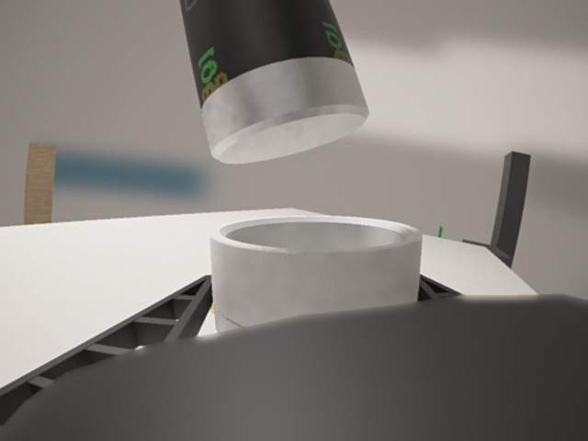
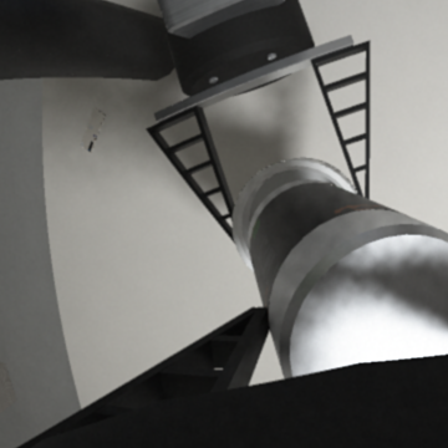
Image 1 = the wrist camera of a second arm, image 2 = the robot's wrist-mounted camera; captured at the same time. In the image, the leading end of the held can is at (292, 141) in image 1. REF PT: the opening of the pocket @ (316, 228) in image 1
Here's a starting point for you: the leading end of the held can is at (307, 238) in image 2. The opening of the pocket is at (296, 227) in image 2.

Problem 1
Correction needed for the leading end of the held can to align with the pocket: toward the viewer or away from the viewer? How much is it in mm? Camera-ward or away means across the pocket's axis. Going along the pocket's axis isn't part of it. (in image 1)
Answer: 2 mm toward
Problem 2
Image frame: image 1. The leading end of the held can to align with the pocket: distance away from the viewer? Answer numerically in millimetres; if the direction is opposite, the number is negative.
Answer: -2
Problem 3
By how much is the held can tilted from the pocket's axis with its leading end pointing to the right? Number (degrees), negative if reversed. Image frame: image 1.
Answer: 15
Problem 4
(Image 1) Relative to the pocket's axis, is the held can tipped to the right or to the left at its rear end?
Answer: left
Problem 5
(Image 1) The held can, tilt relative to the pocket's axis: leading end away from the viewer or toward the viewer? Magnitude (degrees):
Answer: 5 degrees toward
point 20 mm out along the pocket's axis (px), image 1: (316, 168)
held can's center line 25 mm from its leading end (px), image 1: (274, 75)
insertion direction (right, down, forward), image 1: [0.00, 0.99, 0.13]
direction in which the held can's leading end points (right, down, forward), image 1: [0.26, 0.97, 0.03]
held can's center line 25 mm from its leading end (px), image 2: (318, 251)
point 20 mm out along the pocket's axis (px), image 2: (291, 235)
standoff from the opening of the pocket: 29 mm
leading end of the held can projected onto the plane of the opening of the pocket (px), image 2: (312, 226)
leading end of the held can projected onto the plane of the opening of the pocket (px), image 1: (292, 227)
